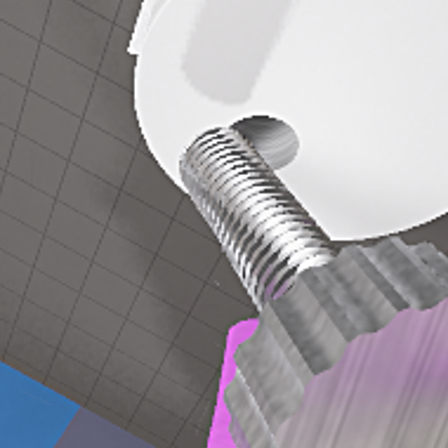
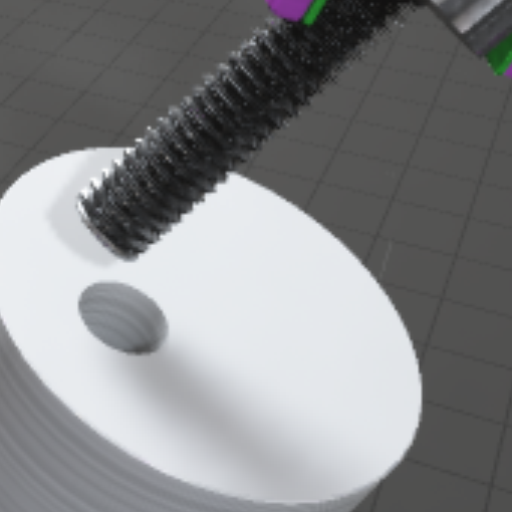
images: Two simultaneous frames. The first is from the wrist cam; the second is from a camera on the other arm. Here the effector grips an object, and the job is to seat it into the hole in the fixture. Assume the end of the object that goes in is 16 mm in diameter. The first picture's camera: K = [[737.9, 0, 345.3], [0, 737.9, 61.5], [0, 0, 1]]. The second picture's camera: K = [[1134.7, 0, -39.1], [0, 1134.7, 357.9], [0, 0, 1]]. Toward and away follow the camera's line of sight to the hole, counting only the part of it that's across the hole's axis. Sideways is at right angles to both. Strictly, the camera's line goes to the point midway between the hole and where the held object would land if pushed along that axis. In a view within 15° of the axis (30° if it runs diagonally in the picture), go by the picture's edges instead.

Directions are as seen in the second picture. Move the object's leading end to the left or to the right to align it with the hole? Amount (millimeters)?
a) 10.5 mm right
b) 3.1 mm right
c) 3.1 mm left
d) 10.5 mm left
a
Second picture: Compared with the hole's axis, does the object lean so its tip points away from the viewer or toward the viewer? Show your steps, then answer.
If it were straight, the object would be seen about 52° from end-on
It's seen about 74° from end-on
Its rear end leans 74 - 52 = 22° away from the viewer, so its tip points toward the viewer
So: toward
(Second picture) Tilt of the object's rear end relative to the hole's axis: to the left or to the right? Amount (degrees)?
19° right
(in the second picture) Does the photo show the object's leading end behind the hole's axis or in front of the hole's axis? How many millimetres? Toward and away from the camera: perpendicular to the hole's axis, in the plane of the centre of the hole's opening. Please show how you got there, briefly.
The second picture: tip at (104, 230), hole at (123, 317)
The first picture: tip at (214, 160), hole at (260, 144)
Let g be the gap along the axis, d the offset away from the second picture's camera, and s the offset to the right in the second picture
s ≈ -10.5 mm
In the second picture it looks 11.4 mm out along the axis: 0.76 g + 0.65 d + 0.02 s = 11.4
In the first picture it looks 3.6 mm out along the axis: 0.68 g - 0.71 d + 0.18 s = 3.6
Solving: g = 12.0 mm, d = 3.8 mm
So: 3.8 mm behind
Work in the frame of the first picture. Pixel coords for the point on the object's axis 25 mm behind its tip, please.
(259, 222)
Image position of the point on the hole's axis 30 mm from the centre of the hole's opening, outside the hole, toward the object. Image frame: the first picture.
(254, 249)
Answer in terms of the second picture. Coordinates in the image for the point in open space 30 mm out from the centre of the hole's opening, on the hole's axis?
(196, 195)
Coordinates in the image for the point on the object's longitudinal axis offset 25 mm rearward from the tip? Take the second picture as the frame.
(213, 131)
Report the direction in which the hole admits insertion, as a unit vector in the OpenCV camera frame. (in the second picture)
[-0.28, 0.63, 0.72]
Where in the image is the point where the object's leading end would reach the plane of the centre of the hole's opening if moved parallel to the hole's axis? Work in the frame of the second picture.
(79, 277)
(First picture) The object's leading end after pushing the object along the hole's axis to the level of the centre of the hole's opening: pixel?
(219, 121)
